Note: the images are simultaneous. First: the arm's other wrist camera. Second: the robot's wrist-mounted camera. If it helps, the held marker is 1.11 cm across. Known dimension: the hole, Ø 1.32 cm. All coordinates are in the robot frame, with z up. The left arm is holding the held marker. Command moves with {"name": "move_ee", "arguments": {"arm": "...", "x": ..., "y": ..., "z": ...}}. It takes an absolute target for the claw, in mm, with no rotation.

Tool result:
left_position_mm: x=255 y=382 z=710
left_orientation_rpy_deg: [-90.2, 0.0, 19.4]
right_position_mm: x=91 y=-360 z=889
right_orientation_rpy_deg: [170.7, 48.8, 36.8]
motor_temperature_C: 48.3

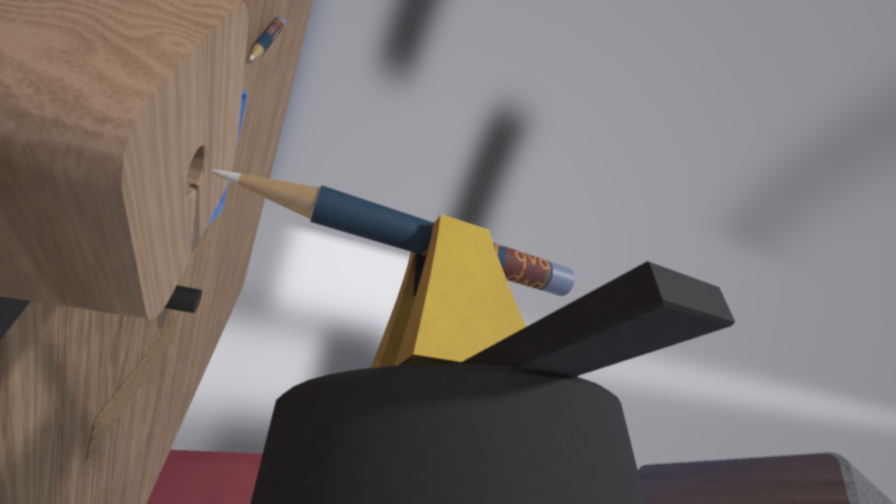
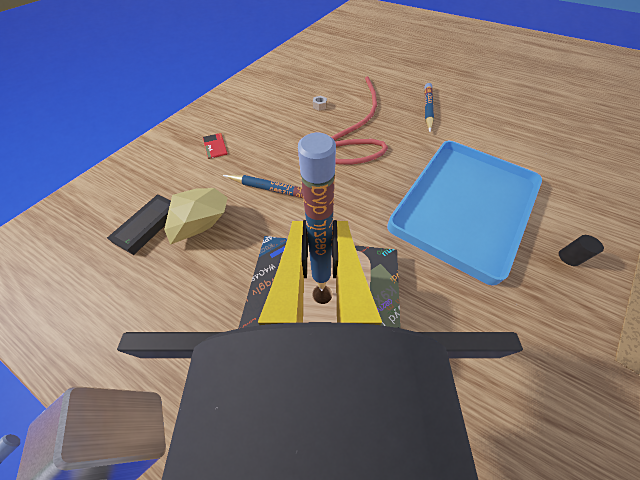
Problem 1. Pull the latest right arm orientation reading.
[170.7, 48.8, 36.8]
